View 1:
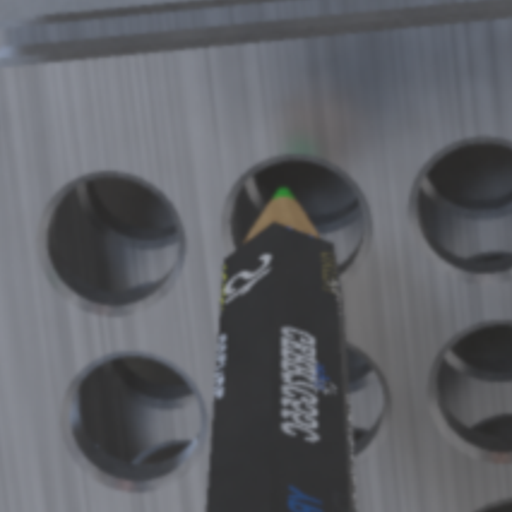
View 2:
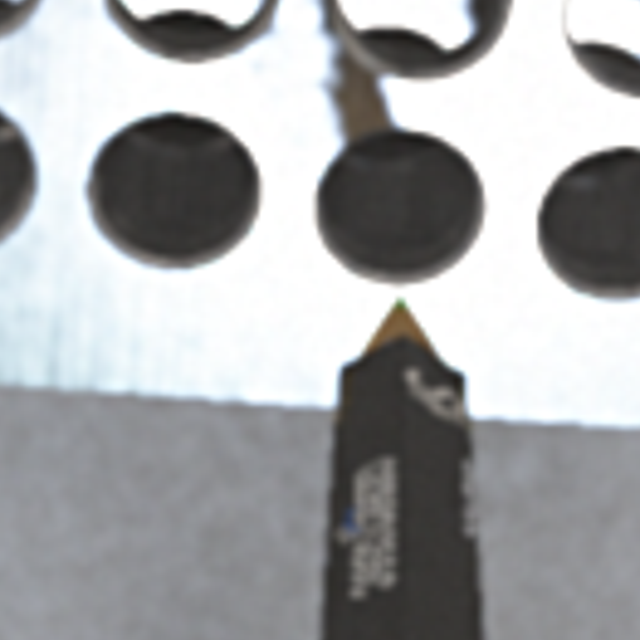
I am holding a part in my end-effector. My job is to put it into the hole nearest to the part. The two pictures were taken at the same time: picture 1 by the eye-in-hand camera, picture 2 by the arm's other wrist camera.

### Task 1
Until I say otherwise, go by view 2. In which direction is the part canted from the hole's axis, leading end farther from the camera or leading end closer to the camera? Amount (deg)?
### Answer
7° farther

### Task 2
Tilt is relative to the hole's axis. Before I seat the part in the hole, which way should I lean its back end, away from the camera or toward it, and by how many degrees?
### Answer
Away from the camera, by 7 degrees.

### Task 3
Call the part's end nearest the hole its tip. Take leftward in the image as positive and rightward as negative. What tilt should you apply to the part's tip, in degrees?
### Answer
2°

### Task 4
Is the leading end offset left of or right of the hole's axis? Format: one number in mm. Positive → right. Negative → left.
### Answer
-0.9

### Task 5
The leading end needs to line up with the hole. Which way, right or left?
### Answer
right

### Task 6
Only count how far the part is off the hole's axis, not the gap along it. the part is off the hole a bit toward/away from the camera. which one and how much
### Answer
away, 5.0 mm

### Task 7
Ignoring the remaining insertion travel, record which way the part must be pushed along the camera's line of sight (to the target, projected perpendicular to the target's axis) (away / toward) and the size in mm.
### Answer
Toward, 5.0 mm
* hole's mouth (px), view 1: (296, 227)
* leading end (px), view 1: (283, 193)
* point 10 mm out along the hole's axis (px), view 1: (288, 257)
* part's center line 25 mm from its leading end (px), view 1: (283, 299)
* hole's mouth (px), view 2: (399, 208)
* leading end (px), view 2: (399, 300)
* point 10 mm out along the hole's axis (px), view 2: (406, 263)
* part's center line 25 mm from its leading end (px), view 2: (399, 425)
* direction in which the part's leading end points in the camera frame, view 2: [0.00, -0.26, 0.97]
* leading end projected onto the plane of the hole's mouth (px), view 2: (395, 264)
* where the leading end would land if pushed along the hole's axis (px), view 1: (288, 176)

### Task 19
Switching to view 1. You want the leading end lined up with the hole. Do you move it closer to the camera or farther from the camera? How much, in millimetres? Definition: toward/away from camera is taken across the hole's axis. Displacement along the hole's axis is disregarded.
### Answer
4.7 mm farther

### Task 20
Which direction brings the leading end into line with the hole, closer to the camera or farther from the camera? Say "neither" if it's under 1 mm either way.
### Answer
farther
